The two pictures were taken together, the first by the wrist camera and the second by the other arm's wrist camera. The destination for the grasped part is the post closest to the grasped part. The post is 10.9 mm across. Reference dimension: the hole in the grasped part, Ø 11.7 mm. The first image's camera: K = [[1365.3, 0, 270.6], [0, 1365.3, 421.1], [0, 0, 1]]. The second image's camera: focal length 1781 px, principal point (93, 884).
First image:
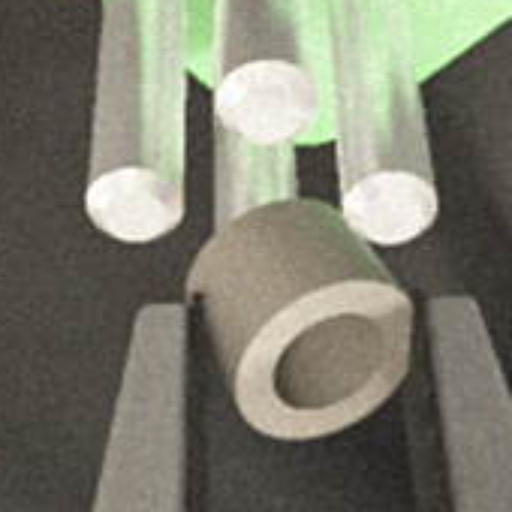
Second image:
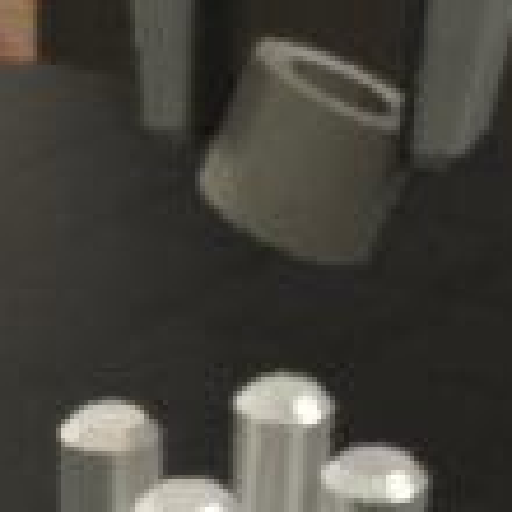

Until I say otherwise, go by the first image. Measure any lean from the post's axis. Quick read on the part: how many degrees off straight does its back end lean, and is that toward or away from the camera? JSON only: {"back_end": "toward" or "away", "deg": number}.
{"back_end": "toward", "deg": 5}

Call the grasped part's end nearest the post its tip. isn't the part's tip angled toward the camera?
no

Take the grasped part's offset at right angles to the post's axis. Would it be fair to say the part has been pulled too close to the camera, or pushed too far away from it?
pushed

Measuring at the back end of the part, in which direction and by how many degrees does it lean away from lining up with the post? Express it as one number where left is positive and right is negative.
-21°
